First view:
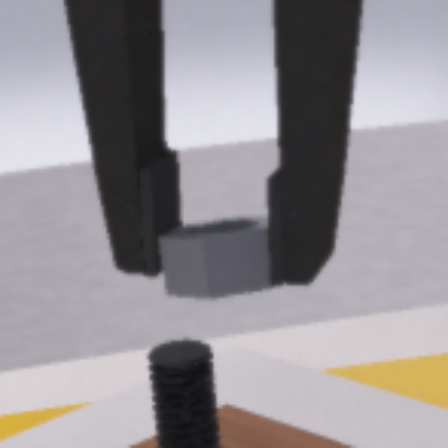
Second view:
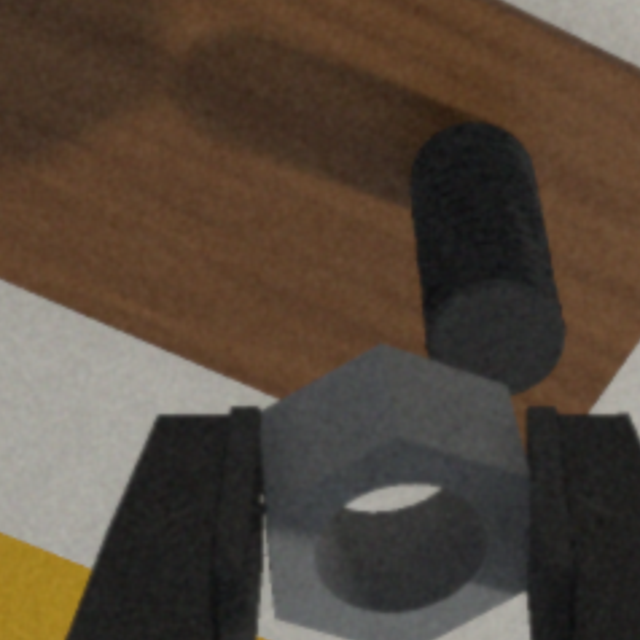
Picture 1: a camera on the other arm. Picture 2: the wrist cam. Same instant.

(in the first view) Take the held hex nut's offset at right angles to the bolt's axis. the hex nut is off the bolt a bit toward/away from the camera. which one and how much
toward, 1.9 mm

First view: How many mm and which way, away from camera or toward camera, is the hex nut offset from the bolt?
1.9 mm toward the camera.

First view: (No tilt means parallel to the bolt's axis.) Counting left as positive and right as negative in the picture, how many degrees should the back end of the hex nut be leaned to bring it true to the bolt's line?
-3°

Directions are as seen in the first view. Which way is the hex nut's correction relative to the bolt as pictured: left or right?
Left

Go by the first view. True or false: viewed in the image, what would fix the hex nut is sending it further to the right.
False

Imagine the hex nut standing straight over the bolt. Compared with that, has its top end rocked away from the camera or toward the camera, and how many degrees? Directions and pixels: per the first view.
Away from the camera, 7 degrees.

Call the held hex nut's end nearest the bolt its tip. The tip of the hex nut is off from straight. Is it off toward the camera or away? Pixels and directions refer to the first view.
toward

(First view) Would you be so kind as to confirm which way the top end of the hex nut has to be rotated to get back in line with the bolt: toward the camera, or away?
Toward
